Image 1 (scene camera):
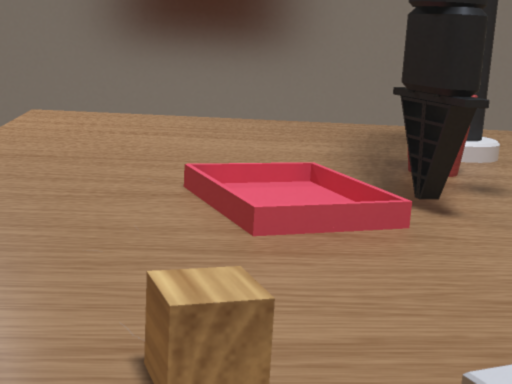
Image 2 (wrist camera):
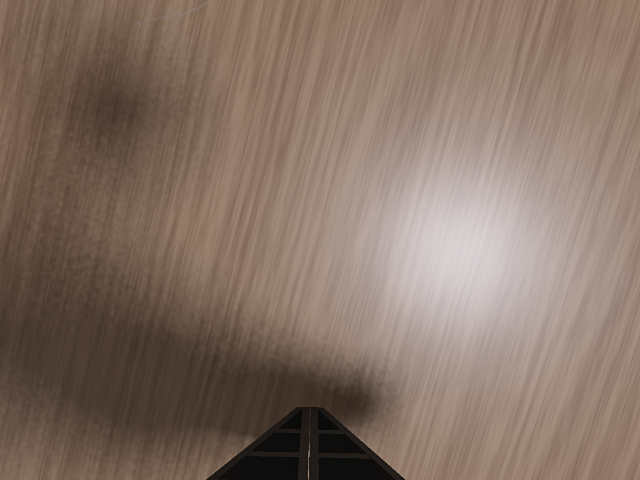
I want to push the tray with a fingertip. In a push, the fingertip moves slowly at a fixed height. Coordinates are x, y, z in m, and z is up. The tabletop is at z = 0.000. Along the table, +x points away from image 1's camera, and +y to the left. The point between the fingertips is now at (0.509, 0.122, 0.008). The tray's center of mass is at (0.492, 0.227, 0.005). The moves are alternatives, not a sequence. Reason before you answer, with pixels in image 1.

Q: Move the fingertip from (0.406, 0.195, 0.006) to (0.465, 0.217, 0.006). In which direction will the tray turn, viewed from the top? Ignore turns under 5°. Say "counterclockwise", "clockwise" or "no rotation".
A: Center of mass: (287, 199)
Path: (345, 230) to (303, 207)
The line of the push goes through the center of mass.
That leaves almost no lever to turn it.
Answer: no rotation

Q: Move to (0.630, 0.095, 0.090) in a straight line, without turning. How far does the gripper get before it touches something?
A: Path of the gripper's tip: (426, 198) to (436, 80)
Height above the table: 0.008 m to 0.090 m
Nothing is in the way.
Answer: All the way
